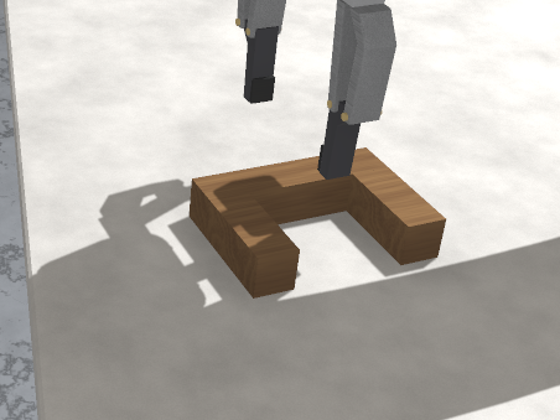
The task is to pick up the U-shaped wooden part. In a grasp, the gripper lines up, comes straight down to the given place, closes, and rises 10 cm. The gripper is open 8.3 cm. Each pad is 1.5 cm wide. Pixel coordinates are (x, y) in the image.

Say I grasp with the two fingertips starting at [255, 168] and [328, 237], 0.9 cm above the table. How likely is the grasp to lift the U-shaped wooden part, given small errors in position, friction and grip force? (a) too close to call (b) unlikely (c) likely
c
